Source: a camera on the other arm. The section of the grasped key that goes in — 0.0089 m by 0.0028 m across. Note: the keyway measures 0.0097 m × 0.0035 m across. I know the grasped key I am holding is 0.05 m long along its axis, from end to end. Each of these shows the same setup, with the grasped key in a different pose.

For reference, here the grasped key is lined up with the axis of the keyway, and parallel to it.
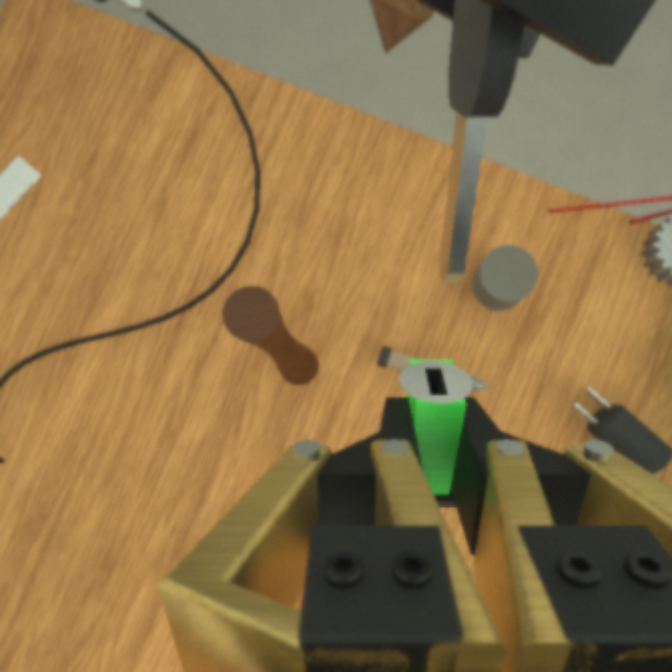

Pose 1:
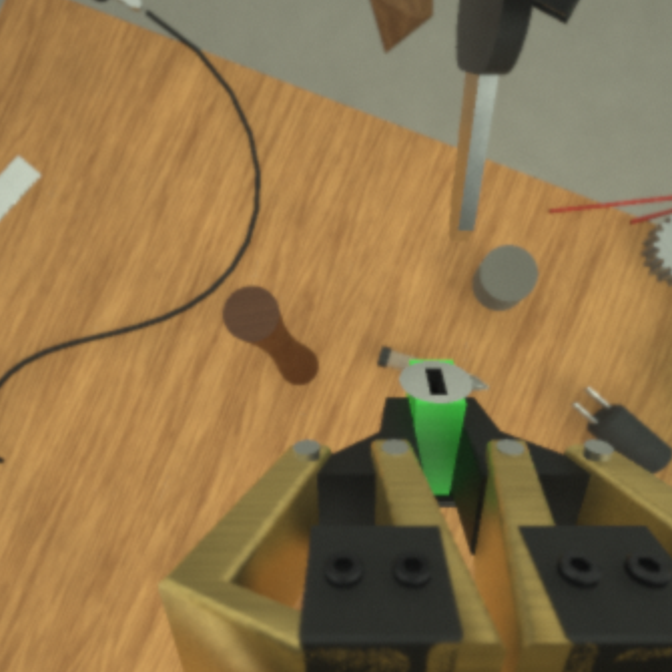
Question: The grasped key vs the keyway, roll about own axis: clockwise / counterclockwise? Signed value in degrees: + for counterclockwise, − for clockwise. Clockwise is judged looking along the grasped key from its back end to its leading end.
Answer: +2
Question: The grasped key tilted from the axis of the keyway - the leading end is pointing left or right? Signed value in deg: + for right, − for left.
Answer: 0
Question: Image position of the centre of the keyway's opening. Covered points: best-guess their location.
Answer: (435, 380)
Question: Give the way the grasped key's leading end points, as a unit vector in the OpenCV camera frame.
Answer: [0.00, 0.77, 0.63]
